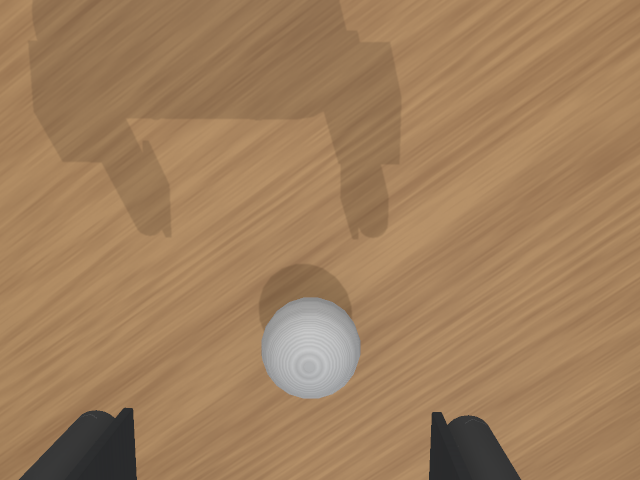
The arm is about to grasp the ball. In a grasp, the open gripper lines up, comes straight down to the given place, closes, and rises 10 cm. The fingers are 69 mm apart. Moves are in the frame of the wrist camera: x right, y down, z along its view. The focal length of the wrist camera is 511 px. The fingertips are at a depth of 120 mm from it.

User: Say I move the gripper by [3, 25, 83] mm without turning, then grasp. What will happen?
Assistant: The fingers miss it, and close on air.
